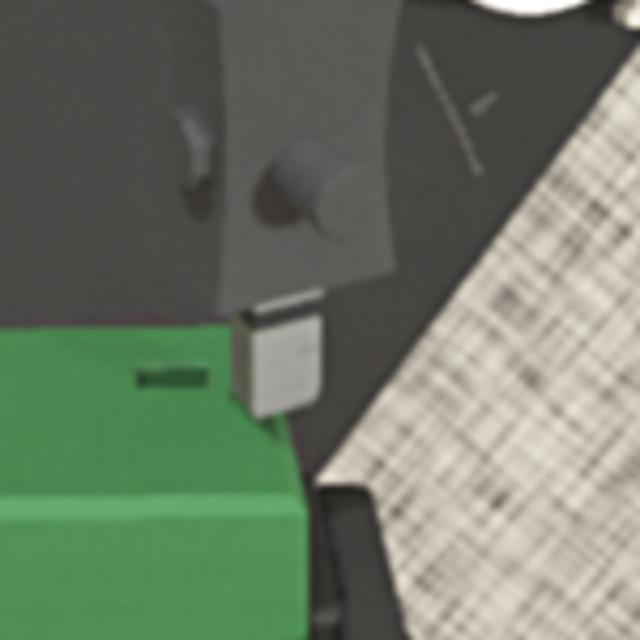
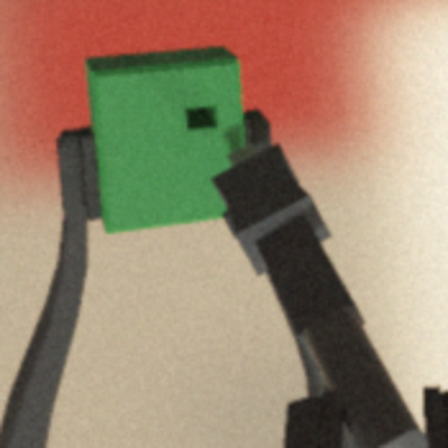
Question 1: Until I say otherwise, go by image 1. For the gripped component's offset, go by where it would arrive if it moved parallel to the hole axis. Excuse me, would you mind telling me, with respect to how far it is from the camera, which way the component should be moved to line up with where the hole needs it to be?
Farther from the camera

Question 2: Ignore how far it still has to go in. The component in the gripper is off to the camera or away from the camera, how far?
To the camera, 7.3 mm.

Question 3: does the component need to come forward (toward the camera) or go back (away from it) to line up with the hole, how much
back, 7.3 mm

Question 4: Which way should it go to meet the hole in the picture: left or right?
Left

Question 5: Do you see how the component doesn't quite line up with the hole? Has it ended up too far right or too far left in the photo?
It's ended up too far right.

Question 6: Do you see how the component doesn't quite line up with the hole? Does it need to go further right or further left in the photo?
It needs to go further left.

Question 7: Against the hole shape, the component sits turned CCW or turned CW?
CCW

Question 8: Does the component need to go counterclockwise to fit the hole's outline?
No

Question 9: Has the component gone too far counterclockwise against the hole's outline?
Yes

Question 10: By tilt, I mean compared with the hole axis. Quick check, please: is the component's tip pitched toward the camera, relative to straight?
No

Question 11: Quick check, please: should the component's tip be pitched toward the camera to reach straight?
Yes

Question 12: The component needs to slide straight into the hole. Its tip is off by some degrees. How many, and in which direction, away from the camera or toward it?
9 degrees, away from the camera.

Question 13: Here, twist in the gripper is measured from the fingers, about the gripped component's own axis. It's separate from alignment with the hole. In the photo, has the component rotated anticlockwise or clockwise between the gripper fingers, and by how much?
It has rotated 20° anticlockwise between the fingers.
